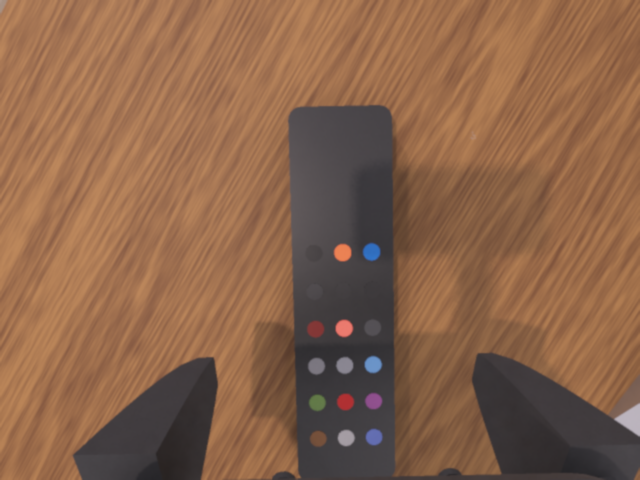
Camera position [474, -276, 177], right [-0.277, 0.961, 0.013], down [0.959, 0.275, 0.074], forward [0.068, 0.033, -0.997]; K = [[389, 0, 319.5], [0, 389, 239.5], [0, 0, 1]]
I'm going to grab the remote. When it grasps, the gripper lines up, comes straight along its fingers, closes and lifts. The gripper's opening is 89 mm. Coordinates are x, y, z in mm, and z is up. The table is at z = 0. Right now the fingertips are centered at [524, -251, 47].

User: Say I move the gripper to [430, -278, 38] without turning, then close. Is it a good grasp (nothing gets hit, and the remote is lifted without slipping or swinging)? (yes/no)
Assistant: no
